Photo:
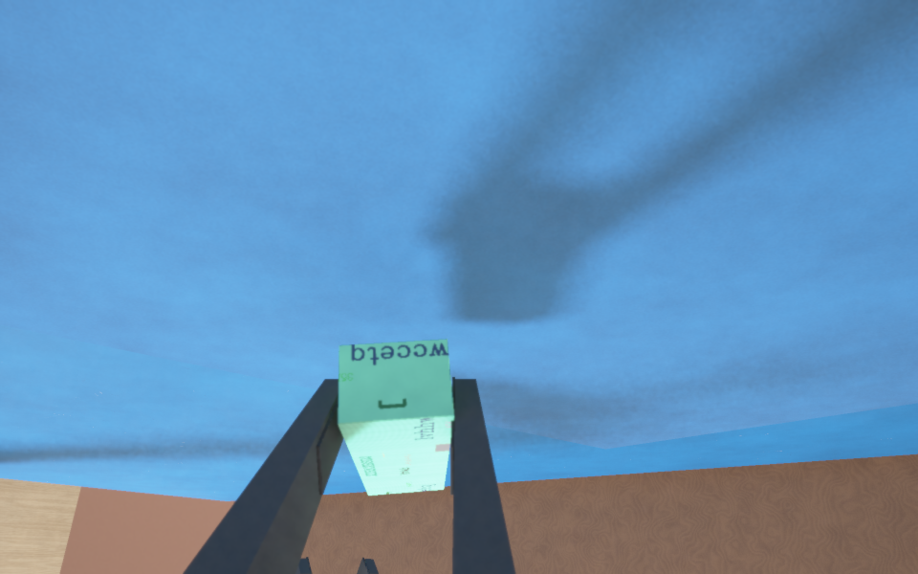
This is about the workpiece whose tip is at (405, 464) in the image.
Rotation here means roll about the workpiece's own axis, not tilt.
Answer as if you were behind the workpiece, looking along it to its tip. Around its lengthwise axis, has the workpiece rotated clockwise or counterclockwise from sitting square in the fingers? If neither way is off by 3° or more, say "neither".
Counterclockwise
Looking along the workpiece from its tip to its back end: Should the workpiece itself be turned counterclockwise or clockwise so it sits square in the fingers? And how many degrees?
Counterclockwise, 5°
